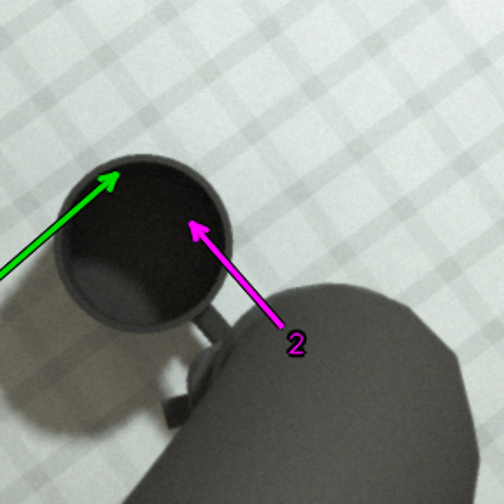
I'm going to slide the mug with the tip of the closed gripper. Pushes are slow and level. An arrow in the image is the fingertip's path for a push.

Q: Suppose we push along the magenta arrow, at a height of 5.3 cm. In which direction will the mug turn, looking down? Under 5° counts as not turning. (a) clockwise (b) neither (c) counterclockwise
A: c
